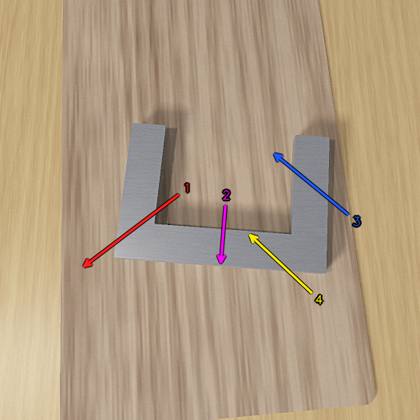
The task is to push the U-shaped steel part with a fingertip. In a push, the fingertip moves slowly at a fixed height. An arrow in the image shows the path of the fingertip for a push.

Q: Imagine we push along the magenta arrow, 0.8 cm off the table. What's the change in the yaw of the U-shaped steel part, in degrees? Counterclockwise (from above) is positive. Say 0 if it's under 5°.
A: 0
